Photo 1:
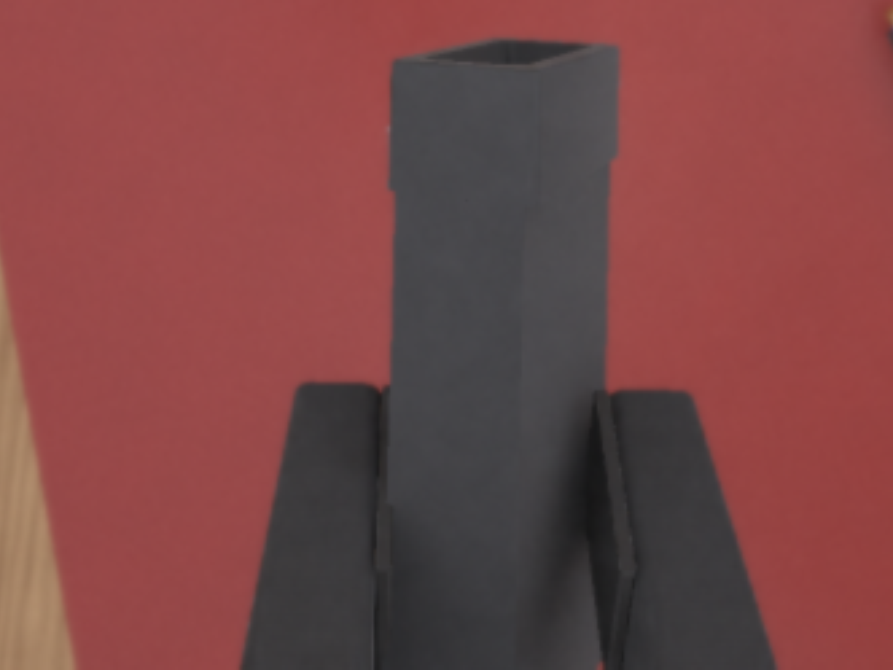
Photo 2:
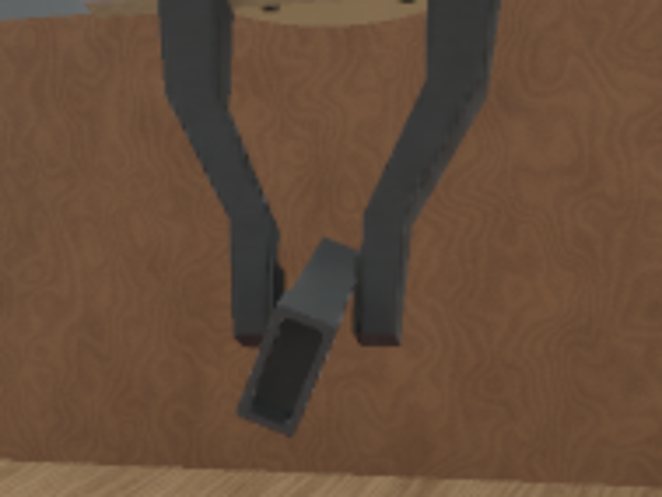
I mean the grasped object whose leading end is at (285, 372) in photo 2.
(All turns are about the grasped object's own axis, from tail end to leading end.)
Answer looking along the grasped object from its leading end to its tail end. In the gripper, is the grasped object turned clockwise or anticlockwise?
clockwise

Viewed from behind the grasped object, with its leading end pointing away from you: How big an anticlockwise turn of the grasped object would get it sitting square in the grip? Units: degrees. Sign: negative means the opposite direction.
-24

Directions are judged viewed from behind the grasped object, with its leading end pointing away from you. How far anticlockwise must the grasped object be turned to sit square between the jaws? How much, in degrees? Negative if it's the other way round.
-24
